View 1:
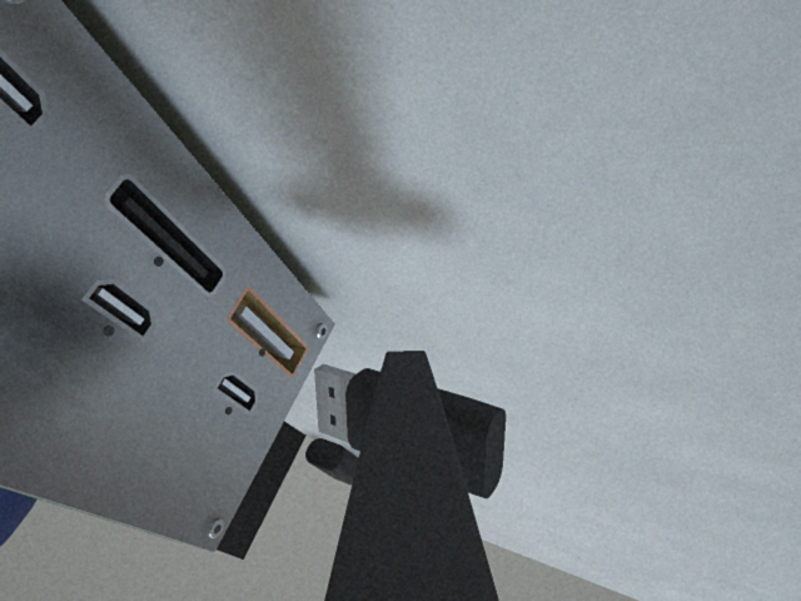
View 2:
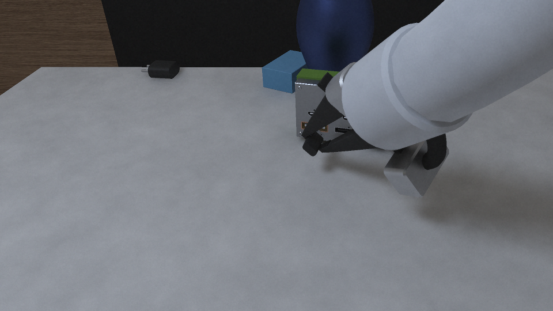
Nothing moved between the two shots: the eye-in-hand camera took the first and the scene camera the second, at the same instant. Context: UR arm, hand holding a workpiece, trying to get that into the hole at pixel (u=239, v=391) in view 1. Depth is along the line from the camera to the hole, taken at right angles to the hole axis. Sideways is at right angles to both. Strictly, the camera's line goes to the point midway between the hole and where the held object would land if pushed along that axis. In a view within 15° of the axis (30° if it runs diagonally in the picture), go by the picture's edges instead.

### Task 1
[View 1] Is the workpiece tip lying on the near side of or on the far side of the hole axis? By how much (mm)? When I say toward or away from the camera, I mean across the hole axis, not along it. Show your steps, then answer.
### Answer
View 1: leading end at [322, 395], hole at [239, 391]
View 2: leading end at [318, 131], hole at [314, 114]
Let g be the gap along the axis, d the offset away from view 1's camera, and s the offset downward in view 1
s ≈ -5.1 mm
In view 1 it looks 15.5 mm out along the axis: 0.74 g + 0.67 d + 0.02 s = 15.5
In view 2 it looks 13.4 mm across the axis (right is positive): -0.78 d - 0.63 s = 13.4
Solving: g = 32.9 mm, d = -13.1 mm
So: near side, 13.1 mm
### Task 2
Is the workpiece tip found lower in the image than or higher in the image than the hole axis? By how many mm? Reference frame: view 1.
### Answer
higher, 5.1 mm
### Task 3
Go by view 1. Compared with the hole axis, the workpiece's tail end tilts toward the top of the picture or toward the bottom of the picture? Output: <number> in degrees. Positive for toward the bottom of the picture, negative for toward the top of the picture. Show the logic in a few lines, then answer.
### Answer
Leading end at [322, 395]
30 mm back along its center line: [456, 441]
If it were straight, that would be at [457, 440]
The difference has a component of 1.1 px toward the bottom of the picture
At about 5.88 px/mm, that's 1.1 / 5.88 = 0.2 mm
Its tail end leans asin(0.2 / 30) = 0° that way
So: 0
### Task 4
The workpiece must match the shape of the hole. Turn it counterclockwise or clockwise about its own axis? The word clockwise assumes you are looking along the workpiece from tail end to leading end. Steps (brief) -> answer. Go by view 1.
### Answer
Across its leading end, its midline runs from [320, 364] to [324, 425]
Matched to the hole, that would run from [306, 380] to [337, 409]
So it's rolled about 40° clockwise
So: counterclockwise
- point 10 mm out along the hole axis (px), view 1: [268, 402]
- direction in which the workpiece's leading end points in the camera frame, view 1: [-0.84, -0.18, 0.51]
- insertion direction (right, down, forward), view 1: [-0.85, -0.18, 0.49]
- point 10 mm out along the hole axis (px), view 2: [311, 118]
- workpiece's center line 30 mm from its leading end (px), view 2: [311, 146]
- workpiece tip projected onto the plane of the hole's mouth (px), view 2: [326, 117]
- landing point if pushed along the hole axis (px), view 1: [210, 358]
